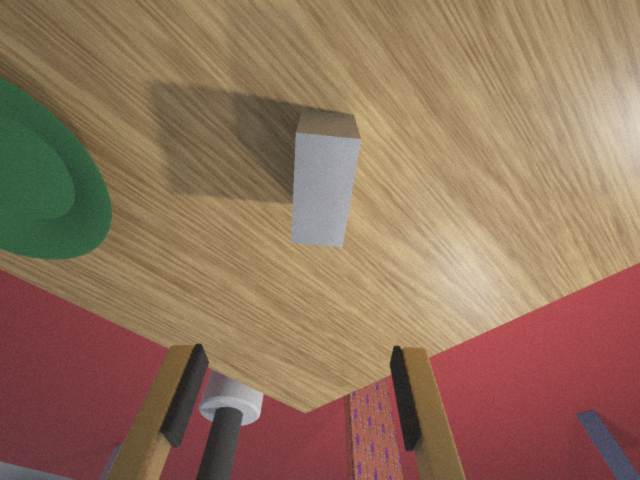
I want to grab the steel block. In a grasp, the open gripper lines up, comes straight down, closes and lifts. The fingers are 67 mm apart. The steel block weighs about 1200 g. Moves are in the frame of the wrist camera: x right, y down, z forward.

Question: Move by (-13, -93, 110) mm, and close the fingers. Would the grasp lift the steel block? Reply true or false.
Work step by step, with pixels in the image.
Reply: Open fingertips: (245, 169) and (336, 169)
Their height above the table: 14 mm
Way in: a finger hits the steel block at (341, 187).
Answer: false

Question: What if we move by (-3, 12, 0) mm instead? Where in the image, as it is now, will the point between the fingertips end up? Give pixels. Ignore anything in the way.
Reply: (290, 385)

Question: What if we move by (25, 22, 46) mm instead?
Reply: (353, 362)

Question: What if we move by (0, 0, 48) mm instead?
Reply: (304, 318)
